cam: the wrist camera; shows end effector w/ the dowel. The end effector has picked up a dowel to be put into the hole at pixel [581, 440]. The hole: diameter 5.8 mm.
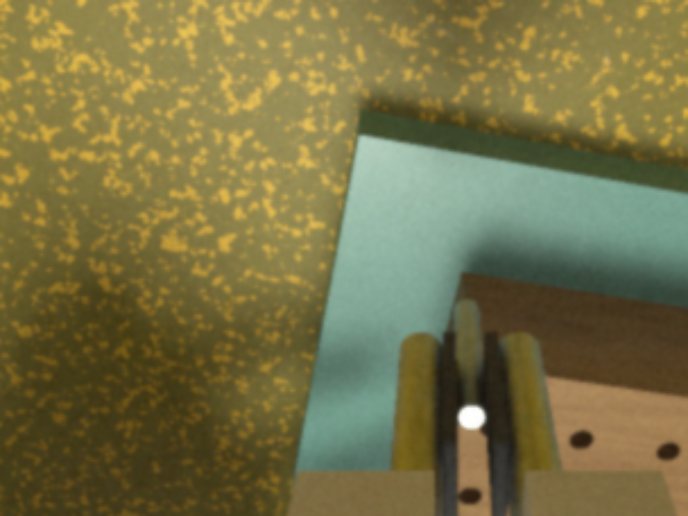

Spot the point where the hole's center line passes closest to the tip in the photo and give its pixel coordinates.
x=586, y=461

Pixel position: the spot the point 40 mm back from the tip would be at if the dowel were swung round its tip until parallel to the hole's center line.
x=484, y=437

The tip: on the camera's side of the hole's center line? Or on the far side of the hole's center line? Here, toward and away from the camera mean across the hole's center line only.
Camera's side

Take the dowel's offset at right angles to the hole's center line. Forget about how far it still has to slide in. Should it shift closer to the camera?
No

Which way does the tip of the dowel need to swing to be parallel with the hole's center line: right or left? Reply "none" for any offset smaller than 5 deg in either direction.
none

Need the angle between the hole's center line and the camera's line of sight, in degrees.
42 deg

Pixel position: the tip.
x=466, y=309

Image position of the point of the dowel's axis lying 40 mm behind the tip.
x=471, y=406

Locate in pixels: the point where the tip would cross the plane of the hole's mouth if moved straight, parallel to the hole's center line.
x=463, y=290

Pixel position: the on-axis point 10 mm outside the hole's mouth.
x=588, y=469

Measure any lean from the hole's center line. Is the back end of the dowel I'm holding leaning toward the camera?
Yes.

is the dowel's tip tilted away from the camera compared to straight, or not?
yes

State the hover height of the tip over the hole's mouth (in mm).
7 mm

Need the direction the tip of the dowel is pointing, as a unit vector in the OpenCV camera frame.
[0.00, -0.42, 0.91]

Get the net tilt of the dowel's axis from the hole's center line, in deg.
10 deg
